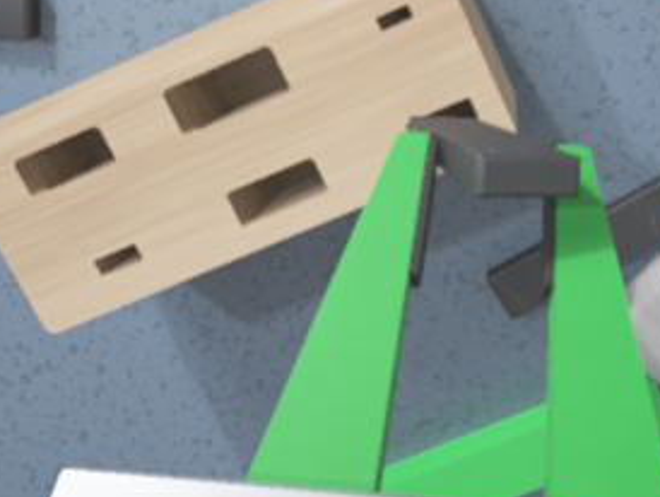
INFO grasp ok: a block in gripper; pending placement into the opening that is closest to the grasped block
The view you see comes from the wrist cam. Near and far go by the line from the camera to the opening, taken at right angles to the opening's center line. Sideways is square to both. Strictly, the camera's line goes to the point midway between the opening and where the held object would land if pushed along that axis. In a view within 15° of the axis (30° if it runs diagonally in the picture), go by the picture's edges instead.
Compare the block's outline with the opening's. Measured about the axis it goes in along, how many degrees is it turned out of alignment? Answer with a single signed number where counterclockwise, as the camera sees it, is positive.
-29 degrees
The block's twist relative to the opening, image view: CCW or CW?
CW
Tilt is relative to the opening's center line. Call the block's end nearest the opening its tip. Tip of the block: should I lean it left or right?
Right.
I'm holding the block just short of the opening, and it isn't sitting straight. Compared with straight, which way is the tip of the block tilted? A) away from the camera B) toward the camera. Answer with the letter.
A
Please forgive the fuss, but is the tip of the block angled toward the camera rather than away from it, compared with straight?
No
